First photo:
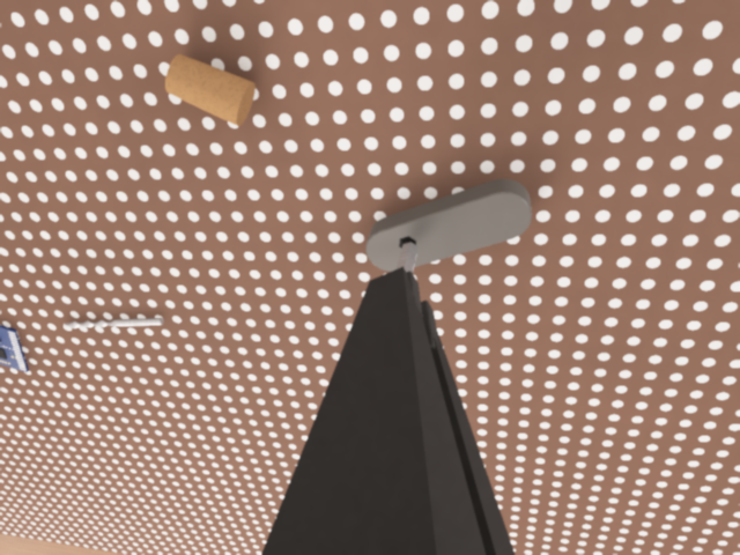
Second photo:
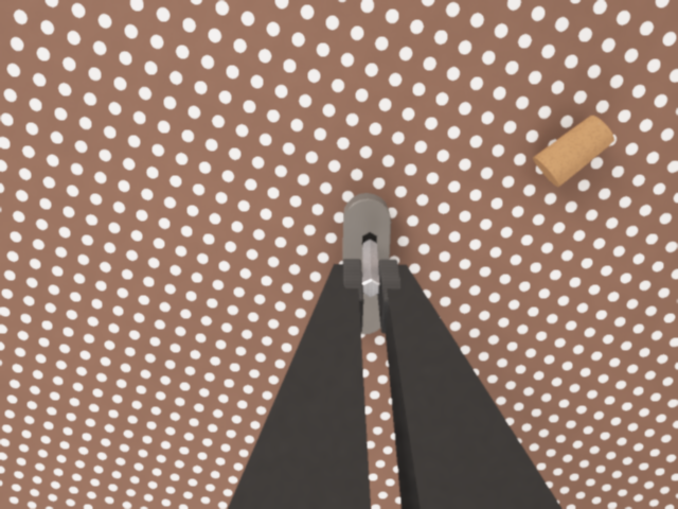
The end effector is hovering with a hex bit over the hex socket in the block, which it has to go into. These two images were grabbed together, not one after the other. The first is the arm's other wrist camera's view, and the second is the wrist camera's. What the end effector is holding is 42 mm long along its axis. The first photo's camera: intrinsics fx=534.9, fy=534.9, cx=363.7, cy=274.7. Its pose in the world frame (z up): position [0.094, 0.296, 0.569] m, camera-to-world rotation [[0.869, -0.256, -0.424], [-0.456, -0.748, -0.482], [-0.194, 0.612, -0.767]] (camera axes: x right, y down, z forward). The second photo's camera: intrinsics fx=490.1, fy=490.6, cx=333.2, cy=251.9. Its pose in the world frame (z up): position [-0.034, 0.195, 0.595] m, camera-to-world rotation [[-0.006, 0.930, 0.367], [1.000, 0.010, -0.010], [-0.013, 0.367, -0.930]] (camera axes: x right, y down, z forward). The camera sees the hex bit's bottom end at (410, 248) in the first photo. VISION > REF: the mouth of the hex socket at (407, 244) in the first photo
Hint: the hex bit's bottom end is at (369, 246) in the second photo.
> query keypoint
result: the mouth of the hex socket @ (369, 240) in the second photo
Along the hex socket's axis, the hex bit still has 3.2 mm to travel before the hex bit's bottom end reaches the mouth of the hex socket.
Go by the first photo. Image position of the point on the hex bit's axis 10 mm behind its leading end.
(405, 267)
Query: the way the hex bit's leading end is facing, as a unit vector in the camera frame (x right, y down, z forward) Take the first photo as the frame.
[0.22, -0.66, 0.72]
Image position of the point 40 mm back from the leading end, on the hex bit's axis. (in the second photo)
(370, 286)
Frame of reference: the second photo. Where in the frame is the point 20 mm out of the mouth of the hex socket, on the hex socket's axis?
(372, 259)
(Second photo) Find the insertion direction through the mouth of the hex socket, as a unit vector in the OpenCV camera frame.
[0.01, -0.37, 0.93]
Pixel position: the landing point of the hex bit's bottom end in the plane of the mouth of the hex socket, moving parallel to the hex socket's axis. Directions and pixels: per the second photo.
(369, 243)
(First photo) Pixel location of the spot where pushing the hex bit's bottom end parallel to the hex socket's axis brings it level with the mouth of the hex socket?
(411, 242)
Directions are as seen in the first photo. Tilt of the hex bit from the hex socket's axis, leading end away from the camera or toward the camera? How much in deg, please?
Toward, 4 degrees
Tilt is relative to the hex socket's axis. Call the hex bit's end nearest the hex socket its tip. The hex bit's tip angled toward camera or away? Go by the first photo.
toward
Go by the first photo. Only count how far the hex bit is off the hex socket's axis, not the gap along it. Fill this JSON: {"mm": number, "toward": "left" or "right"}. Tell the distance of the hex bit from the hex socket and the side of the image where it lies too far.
{"mm": 1.2, "toward": "right"}
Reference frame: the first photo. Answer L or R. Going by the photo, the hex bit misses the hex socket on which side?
R
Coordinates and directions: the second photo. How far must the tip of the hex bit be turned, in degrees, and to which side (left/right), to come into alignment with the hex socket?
2 degrees, left
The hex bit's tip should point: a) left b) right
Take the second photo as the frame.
a
